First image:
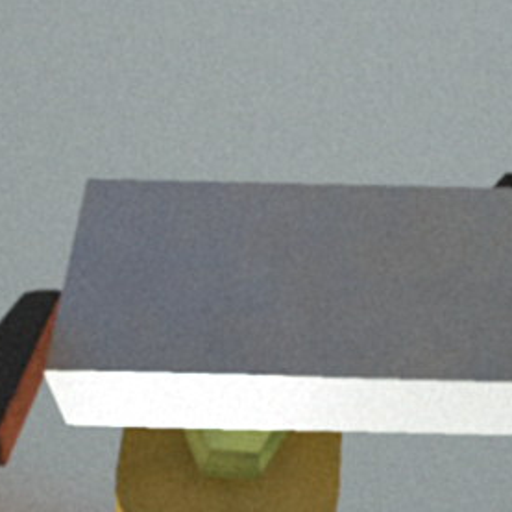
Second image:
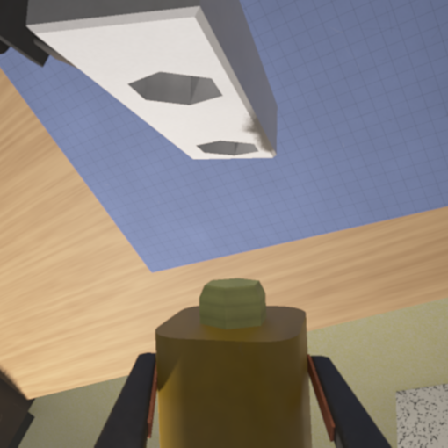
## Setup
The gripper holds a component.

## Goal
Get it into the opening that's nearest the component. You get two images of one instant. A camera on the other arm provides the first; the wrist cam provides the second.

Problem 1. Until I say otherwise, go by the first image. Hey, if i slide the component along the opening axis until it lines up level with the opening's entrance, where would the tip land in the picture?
(221, 300)

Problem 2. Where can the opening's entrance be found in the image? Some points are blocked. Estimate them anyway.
(188, 321)

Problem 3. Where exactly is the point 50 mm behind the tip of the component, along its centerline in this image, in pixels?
(218, 498)

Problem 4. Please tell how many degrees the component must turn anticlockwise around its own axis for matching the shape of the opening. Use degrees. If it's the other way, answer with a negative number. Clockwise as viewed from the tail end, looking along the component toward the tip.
-1.0

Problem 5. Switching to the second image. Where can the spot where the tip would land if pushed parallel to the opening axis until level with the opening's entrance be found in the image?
(236, 144)

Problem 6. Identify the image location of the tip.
(232, 282)

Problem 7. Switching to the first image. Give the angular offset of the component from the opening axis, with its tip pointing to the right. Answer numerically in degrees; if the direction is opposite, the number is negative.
7.6

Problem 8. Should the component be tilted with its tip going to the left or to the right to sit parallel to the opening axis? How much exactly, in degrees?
left, 7.6 degrees

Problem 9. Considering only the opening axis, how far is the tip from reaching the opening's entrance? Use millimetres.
36.5 mm

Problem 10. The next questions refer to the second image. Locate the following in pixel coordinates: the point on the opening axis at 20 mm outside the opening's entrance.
(225, 220)

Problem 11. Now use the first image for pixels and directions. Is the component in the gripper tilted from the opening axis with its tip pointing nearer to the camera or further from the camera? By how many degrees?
nearer, 4.9 degrees

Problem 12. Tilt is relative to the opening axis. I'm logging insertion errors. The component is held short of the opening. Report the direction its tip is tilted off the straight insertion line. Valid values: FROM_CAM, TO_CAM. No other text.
TO_CAM

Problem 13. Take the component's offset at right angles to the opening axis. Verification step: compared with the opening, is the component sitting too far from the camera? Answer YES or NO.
YES

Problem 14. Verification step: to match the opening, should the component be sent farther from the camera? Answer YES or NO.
NO

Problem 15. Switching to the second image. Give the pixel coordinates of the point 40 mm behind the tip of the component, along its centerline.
(238, 438)

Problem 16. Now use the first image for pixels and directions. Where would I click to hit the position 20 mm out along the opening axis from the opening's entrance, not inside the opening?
(202, 384)

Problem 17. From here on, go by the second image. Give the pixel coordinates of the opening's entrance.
(227, 148)

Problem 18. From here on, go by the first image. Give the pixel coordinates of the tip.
(238, 408)

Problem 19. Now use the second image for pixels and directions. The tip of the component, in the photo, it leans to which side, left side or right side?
left

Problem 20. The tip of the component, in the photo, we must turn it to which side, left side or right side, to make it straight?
right

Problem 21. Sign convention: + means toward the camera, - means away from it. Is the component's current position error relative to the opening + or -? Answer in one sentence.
The error is +.

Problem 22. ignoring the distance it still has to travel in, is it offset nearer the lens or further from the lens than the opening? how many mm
nearer the lens, 4.7 mm
